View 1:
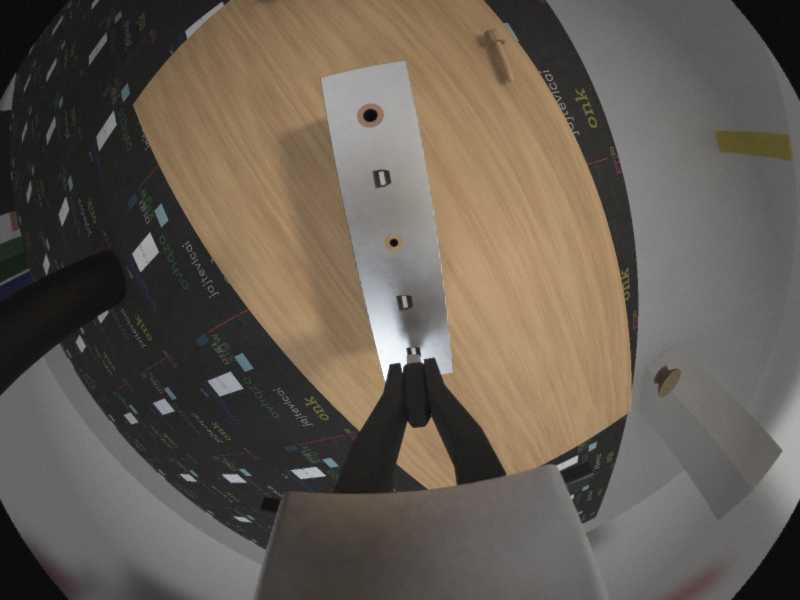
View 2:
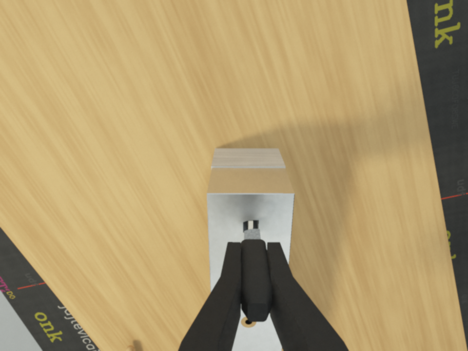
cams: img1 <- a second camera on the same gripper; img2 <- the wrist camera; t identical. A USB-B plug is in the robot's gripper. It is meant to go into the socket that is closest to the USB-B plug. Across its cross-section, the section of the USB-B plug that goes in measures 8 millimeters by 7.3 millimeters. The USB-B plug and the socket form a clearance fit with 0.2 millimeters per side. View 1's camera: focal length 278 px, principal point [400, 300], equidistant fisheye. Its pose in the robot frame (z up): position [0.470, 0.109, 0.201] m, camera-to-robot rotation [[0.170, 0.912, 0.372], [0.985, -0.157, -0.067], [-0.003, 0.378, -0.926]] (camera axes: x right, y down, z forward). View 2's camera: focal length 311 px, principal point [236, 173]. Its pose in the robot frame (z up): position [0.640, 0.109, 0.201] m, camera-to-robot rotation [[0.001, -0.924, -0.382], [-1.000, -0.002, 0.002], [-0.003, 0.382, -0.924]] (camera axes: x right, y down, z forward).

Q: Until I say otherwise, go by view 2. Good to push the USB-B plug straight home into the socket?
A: Yes. It's lined up and straight, so push it straight in.
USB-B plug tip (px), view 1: [414, 360]
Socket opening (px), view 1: [413, 353]
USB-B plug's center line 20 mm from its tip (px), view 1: [415, 382]
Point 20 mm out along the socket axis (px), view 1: [415, 374]
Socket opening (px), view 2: [250, 227]
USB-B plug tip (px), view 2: [251, 235]
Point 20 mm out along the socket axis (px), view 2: [252, 252]
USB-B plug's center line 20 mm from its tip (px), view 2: [253, 263]
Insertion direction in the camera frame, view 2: [0.00, -0.38, 0.92]
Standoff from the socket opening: 7.1 mm
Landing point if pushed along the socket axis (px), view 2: [251, 227]
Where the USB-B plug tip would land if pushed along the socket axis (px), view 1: [413, 352]
